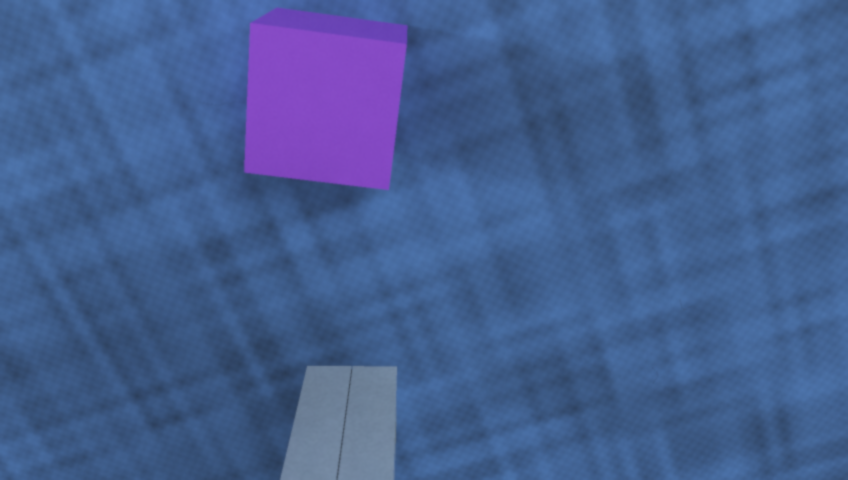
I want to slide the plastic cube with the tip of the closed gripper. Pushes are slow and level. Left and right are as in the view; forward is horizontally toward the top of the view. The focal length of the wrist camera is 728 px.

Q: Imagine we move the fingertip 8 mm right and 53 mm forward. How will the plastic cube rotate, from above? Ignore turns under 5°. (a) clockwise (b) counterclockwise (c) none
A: b
